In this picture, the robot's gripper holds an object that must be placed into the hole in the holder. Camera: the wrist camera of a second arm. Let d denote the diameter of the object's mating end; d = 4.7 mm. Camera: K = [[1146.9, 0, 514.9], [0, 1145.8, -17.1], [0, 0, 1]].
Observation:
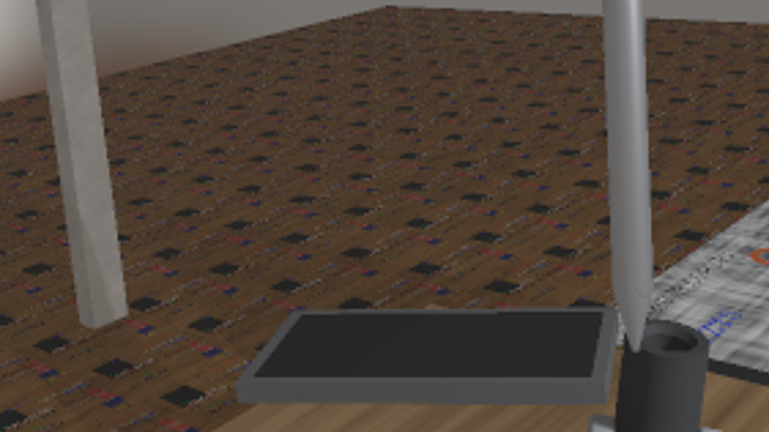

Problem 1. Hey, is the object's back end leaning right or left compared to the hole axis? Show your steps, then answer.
Tip at (635, 350)
30 mm back along its center line: (625, 90)
If it were straight, that would be at (665, 98)
The difference has a component of 41.6 px left
At about 8.85 px/mm, that's 41.6 / 8.85 = 4.7 mm
Its back end leans asin(4.7 / 30) = 9° that way, so its tip points right
Final answer: left
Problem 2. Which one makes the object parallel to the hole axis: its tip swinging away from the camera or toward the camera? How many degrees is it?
away, 8°
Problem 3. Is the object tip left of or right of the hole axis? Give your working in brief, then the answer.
Tip at (635, 350), hole at (667, 337)
Gap along the axis ≈ 0.6 mm
Pushed straight in, it lands at (634, 355)
Its miss has a component of 30.2 px left
Scale that way ≈ 8.6 px/mm
Offset = 30.2 / 8.6 = 3.5 mm
Final answer: left
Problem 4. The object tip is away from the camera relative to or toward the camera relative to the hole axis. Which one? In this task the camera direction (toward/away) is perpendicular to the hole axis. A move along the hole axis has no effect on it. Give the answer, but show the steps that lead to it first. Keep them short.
Tip at (635, 350), hole at (667, 337)
Gap along the axis ≈ 0.6 mm
Pushed straight in, it lands at (634, 355)
Its miss has a component of 22.9 px toward the camera
Scale that way ≈ 3.69 px/mm
Offset = 22.9 / 3.69 = 6.2 mm
Final answer: toward
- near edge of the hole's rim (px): (666, 347)
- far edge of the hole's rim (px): (668, 328)
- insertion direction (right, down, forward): [-0.10, 0.99, 0.14]
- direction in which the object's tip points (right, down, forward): [0.03, 1.00, -0.02]
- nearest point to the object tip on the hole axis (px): (667, 333)
